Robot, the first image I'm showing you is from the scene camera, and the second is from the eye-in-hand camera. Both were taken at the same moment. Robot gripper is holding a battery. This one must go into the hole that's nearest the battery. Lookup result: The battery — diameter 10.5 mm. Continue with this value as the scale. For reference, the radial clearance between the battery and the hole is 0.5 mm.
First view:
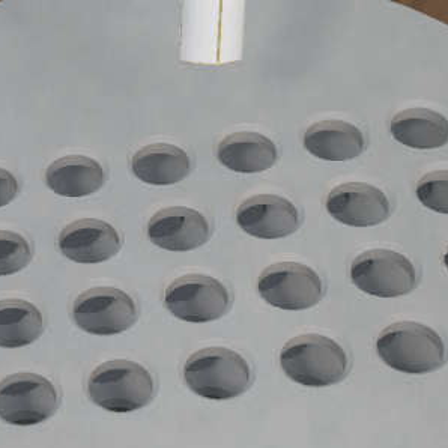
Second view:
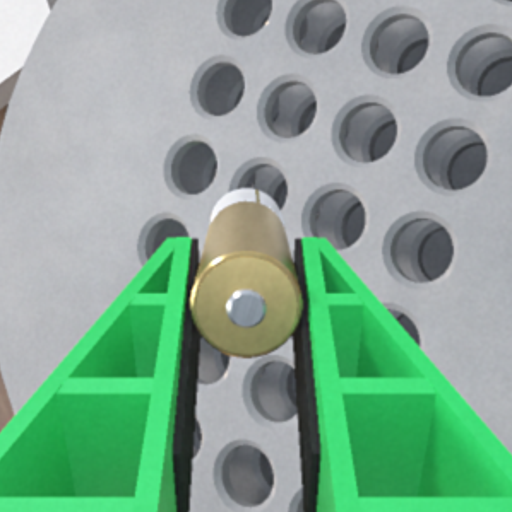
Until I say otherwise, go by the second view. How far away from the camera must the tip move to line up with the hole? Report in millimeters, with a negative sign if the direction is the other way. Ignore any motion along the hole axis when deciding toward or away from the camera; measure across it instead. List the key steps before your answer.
The second view: tip at [246, 223], hole at [334, 219]
The first view: tip at [210, 60], hole at [178, 224]
Let g be the gap along the axis, d the offset away from the second view's camera, and s the offset downward in the second view
s ≈ 4.0 mm
In the second view it looks 12.2 mm out along the axis: 0.41 g + 0.91 d - 0.03 s = 12.2
In the first view it looks 27.7 mm out along the axis: 0.67 g - 0.69 d + 0.28 s = 27.7
Solving: g = 36.6 mm, d = -3.0 mm
=> 3.0
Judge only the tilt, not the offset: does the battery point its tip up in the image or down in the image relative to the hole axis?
Up
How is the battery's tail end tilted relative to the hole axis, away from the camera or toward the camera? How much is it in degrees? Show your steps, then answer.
Tip at [246, 223]
30 mm back along its center line: [246, 271]
If it were straight, that would be at [118, 197]
The difference has a component of 116.9 px toward the camera
At about 7.34 px/mm, that's 116.9 / 7.34 = 15.9 mm
Its tail end leans asin(15.9 / 30) = 32° that way, so its tip points away from the camera
=> Toward, 32 degrees
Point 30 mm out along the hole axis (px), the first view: [190, 106]
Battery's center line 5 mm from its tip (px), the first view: [211, 29]
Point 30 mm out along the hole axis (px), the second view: [256, 198]
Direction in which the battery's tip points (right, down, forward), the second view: [0.00, -0.15, 0.99]
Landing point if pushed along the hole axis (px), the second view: [344, 243]
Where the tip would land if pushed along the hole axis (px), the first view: [193, 208]
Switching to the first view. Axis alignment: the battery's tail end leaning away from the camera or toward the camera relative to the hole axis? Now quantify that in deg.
Away, 33 degrees
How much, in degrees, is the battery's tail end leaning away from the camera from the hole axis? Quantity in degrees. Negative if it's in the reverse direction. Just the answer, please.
33
